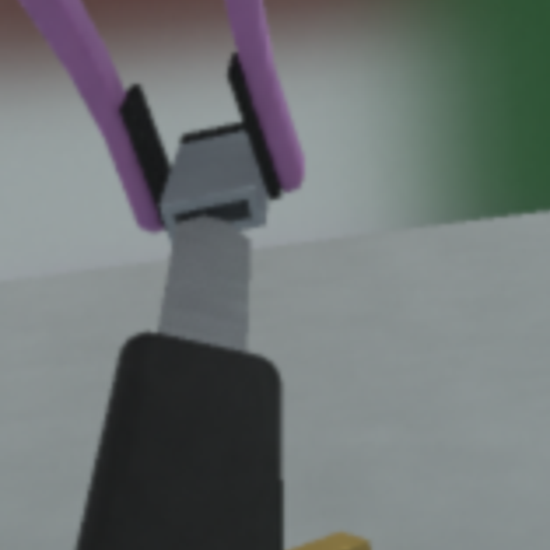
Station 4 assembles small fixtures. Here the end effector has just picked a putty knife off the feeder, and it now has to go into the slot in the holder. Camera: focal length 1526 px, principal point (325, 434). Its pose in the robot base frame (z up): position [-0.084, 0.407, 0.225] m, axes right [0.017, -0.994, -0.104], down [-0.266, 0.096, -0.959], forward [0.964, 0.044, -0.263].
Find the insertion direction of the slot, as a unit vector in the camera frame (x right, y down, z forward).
[0.00, -0.44, 0.90]

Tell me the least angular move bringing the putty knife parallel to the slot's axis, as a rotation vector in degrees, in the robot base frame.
[0, 0, -2]

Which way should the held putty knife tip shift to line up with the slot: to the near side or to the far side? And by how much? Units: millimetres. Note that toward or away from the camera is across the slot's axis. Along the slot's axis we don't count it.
1 mm to the far side

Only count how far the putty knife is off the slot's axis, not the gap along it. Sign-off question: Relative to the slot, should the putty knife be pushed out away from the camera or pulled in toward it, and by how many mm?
Out away from the camera, 1 mm

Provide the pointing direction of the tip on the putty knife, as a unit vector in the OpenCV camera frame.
[-0.03, -0.44, 0.90]

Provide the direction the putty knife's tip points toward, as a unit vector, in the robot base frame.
[0.98, 0.03, 0.19]

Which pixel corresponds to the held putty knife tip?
(214, 221)

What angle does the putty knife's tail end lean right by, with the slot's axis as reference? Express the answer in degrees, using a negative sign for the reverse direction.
2

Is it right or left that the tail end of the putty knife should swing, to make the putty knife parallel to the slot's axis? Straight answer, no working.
left

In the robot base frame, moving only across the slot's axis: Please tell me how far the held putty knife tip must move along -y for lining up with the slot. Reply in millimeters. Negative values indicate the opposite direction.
-1

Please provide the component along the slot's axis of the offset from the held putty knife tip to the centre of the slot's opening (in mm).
7

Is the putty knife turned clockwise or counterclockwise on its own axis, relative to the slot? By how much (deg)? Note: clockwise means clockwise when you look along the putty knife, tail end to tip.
26° clockwise

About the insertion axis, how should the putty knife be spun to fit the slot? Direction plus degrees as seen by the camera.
CCW 26°

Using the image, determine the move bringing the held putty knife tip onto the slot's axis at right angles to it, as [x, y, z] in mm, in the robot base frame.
[0.2, 0.8, -1.2]

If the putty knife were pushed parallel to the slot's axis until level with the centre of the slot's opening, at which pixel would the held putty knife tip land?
(216, 207)

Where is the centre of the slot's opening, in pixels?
(212, 216)

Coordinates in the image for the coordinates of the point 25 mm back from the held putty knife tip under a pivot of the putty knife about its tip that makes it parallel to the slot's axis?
(202, 277)
